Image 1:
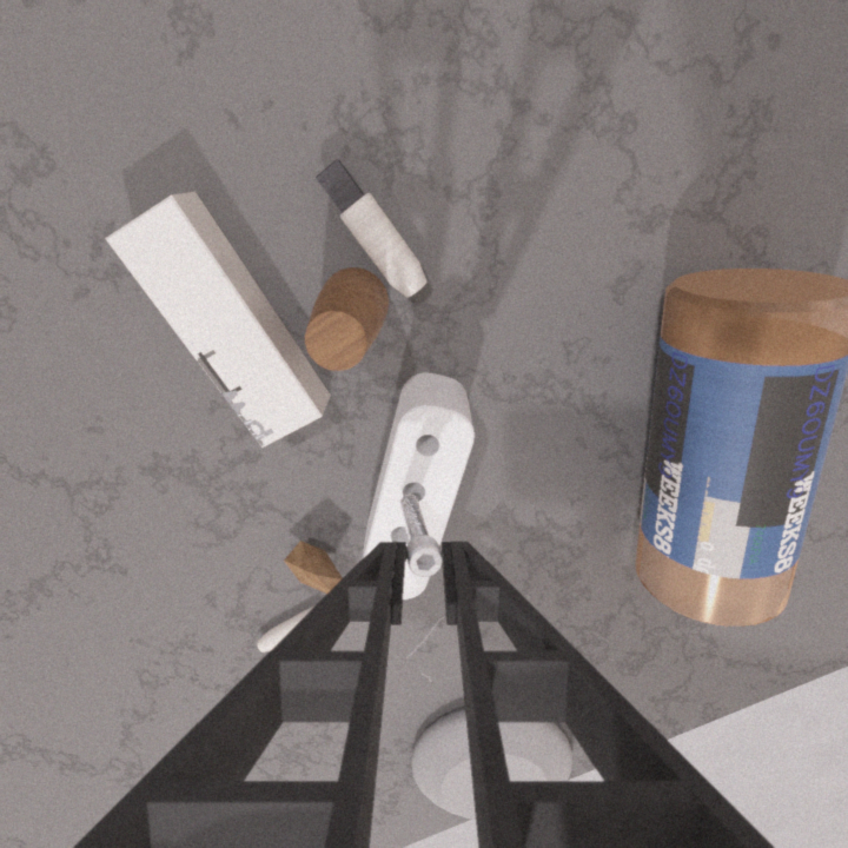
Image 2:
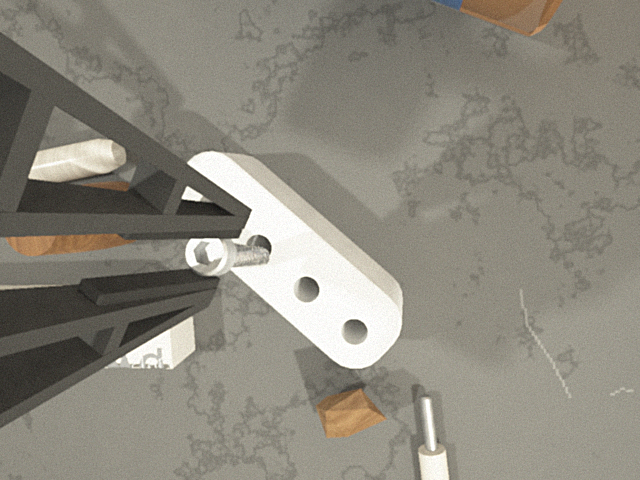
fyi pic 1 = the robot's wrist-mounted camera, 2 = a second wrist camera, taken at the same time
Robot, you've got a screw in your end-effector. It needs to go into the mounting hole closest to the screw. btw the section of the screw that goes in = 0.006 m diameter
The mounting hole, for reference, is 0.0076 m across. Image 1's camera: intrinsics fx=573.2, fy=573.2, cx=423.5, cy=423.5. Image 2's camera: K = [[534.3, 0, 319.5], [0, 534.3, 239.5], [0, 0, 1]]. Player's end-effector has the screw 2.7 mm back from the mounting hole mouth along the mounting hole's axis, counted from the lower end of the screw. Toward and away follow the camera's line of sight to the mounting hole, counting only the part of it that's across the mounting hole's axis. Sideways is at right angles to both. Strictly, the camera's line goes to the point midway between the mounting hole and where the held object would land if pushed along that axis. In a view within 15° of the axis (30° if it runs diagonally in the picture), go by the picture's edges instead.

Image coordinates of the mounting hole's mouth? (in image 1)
(414, 492)

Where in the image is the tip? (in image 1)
(408, 502)

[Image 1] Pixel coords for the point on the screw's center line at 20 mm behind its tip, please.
(417, 532)

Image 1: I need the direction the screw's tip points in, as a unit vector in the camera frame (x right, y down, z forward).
[-0.15, -0.30, 0.94]

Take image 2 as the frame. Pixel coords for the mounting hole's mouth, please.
(258, 247)

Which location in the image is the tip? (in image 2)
(259, 257)

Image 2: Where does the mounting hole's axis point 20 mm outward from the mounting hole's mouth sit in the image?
(235, 259)

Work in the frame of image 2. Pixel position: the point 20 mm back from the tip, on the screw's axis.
(232, 255)

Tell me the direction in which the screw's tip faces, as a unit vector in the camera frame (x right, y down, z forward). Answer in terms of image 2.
[0.20, 0.06, 0.98]

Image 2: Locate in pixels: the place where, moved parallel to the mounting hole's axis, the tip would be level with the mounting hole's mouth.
(262, 256)

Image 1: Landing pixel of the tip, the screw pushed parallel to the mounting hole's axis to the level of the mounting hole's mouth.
(408, 497)

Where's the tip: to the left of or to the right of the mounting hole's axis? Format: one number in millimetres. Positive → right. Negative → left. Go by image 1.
-1.6

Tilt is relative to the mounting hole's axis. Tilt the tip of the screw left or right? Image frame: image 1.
Right

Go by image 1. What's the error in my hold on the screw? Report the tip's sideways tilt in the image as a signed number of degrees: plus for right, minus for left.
-8°

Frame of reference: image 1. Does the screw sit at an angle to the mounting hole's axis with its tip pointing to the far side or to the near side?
far side

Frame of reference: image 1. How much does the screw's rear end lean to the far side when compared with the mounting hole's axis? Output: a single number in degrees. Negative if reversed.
-7

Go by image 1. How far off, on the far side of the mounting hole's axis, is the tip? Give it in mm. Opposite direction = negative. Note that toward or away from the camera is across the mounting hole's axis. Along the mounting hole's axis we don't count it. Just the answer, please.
2.0

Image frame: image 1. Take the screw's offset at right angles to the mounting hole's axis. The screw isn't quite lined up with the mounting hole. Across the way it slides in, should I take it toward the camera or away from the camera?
toward
